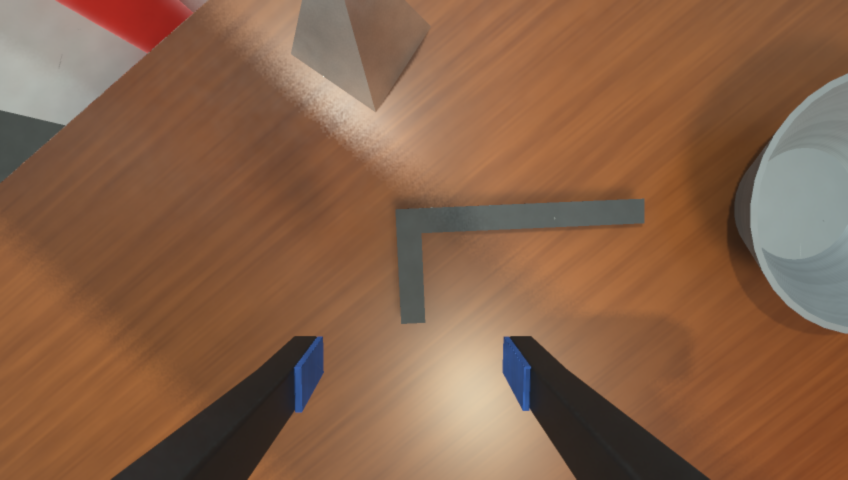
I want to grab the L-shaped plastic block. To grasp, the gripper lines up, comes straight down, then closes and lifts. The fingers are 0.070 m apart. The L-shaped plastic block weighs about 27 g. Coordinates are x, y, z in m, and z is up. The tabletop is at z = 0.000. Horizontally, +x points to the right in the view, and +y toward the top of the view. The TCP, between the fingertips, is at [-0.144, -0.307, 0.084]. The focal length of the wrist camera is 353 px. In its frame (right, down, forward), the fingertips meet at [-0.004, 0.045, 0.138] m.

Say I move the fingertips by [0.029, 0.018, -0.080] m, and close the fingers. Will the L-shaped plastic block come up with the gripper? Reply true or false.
false

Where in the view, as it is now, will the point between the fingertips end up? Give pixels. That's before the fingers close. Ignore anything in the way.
[461, 271]

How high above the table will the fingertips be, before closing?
0.004 m
